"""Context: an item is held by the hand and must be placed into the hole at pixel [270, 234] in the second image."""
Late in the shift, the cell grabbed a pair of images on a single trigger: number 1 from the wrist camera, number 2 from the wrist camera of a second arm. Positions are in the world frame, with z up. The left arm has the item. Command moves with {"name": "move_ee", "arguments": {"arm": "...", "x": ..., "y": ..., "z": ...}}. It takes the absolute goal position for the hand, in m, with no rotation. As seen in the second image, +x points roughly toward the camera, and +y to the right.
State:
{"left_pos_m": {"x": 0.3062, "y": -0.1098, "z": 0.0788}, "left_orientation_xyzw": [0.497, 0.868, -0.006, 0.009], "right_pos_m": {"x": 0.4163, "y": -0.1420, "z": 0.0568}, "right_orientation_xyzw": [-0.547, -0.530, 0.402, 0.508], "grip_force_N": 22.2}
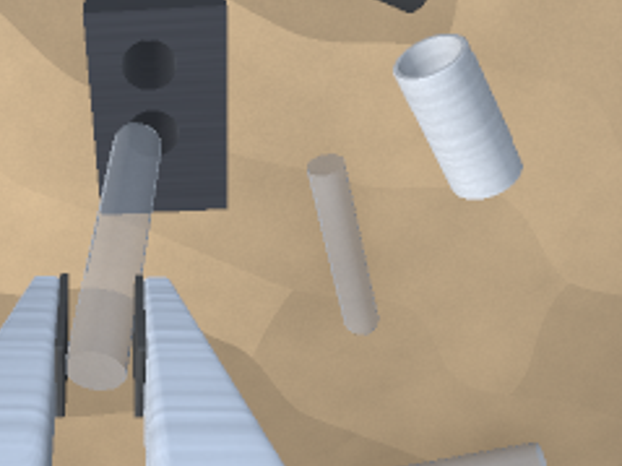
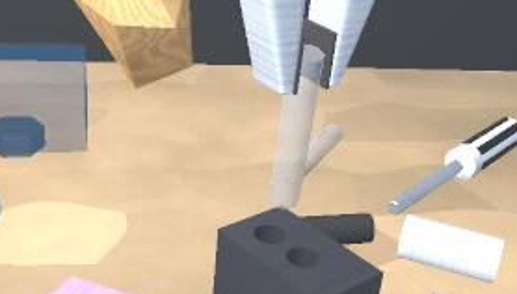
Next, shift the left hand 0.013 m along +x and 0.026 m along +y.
{"name": "move_ee", "arguments": {"arm": "left", "x": 0.3192, "y": -0.0838, "z": 0.0788}}
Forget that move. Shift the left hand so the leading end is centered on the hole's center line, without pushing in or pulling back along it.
{"name": "move_ee", "arguments": {"arm": "left", "x": 0.2999, "y": -0.1117, "z": 0.0788}}
